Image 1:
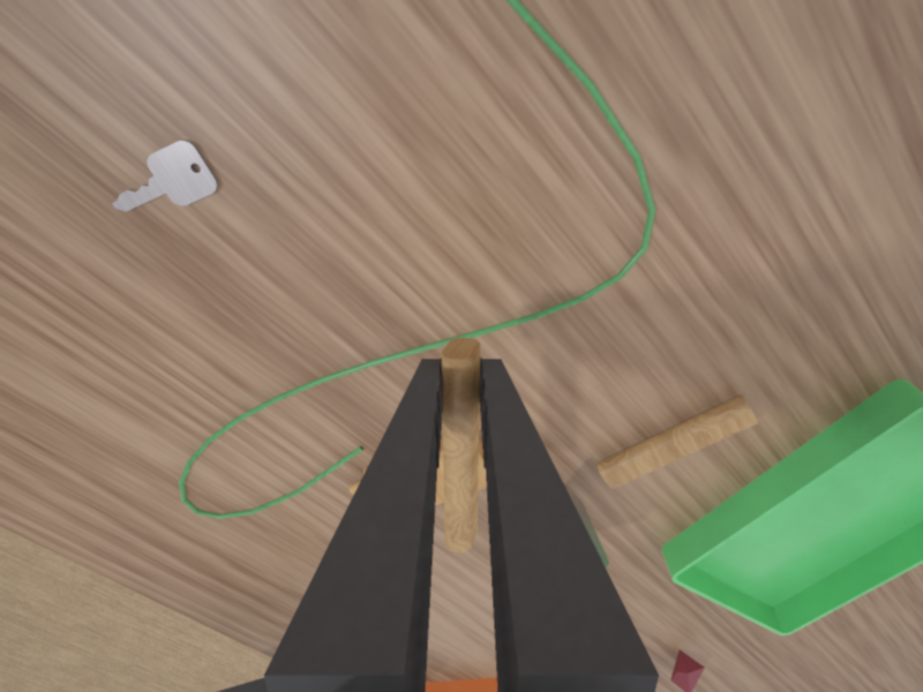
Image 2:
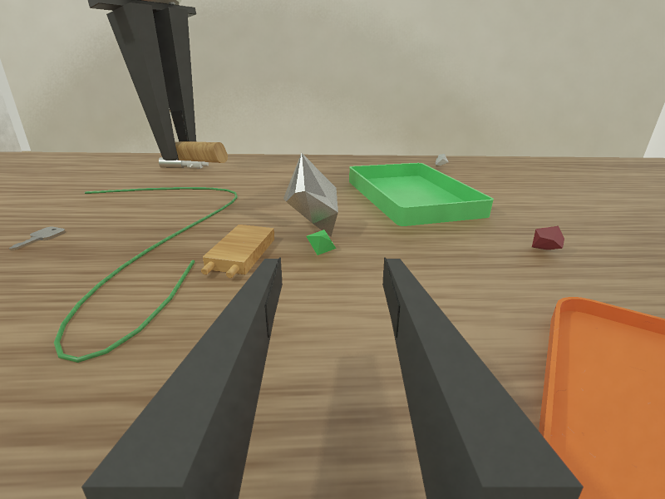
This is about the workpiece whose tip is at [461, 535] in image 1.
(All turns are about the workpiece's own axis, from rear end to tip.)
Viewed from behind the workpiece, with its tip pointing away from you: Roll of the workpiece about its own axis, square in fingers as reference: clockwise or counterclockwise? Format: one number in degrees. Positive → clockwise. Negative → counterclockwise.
15

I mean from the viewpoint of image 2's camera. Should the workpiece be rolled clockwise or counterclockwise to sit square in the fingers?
clockwise

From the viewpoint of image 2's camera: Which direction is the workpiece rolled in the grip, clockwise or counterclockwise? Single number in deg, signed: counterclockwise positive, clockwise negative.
15

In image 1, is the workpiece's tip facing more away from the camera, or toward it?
away

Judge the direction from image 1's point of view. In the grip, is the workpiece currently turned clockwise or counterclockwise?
clockwise
